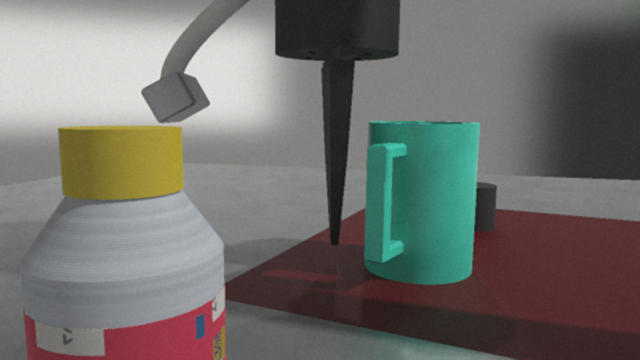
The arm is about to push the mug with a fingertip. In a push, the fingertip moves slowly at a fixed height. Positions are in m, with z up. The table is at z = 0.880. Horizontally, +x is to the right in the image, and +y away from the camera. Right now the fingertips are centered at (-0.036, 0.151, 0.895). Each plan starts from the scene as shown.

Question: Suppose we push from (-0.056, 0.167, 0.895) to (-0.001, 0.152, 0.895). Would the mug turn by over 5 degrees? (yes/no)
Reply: no

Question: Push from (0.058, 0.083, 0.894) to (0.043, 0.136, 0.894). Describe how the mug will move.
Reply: It slides, and turns counterclockwise by about 35° (seen from above).

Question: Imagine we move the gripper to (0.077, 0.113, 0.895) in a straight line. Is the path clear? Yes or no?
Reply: No
